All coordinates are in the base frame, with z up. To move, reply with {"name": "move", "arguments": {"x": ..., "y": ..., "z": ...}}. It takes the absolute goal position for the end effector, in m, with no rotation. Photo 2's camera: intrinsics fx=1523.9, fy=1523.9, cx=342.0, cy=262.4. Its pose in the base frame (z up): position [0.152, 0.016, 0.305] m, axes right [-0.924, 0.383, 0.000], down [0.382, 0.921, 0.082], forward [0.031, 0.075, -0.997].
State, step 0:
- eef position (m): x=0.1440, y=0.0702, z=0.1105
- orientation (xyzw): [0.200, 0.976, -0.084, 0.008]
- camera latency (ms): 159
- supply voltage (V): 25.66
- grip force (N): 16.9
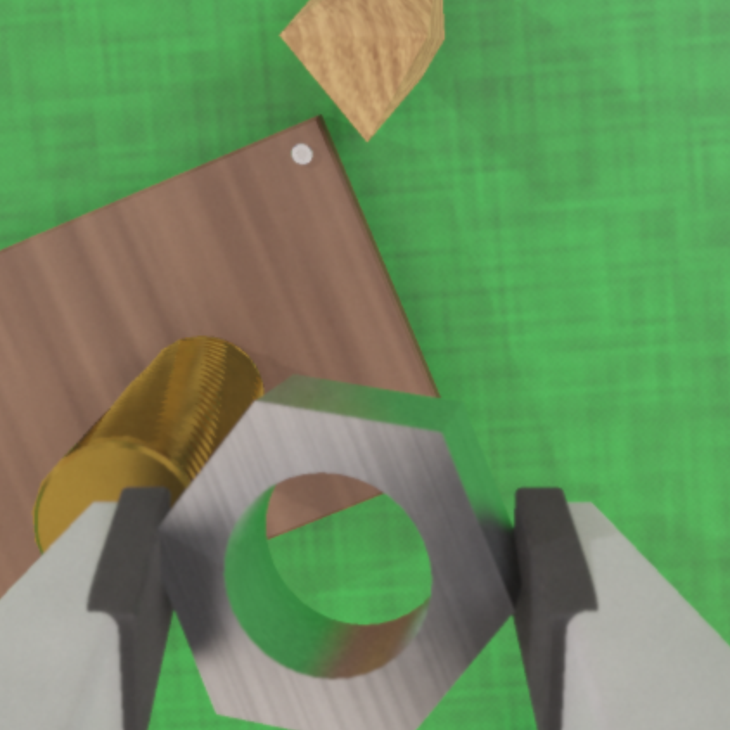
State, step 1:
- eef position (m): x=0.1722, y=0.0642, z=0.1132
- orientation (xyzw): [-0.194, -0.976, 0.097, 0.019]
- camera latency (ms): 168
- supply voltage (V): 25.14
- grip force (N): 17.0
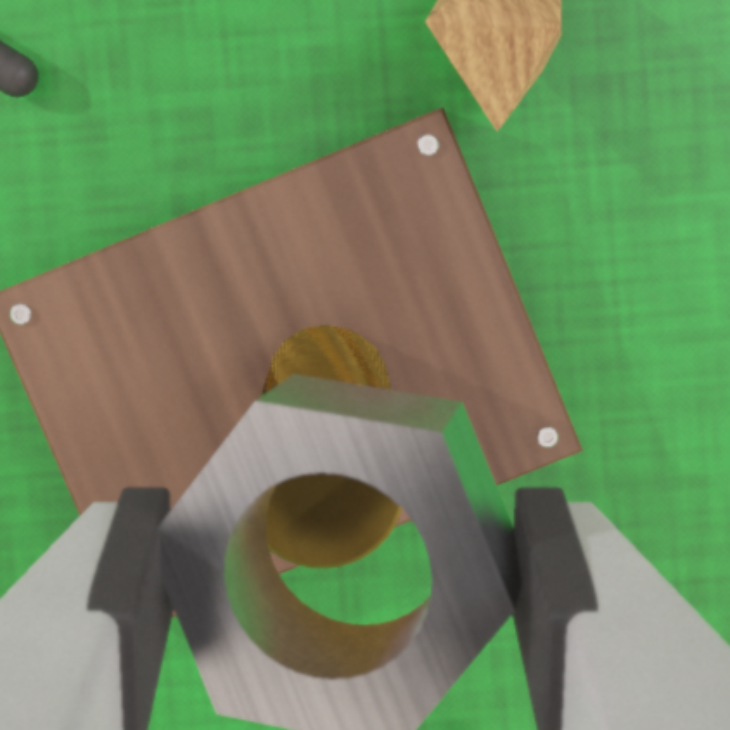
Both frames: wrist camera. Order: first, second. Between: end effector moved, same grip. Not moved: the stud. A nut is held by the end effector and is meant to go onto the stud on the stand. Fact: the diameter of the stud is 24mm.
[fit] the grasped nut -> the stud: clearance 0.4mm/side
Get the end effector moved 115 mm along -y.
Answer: {"name": "move", "arguments": {"x": 0.1722, "y": -0.0508, "z": 0.1132}}

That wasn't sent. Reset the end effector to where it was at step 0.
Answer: {"name": "move", "arguments": {"x": 0.1440, "y": 0.0702, "z": 0.1105}}

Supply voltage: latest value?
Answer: 25.14 V

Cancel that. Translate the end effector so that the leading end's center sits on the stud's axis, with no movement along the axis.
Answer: {"name": "move", "arguments": {"x": 0.1754, "y": 0.0590, "z": 0.1132}}
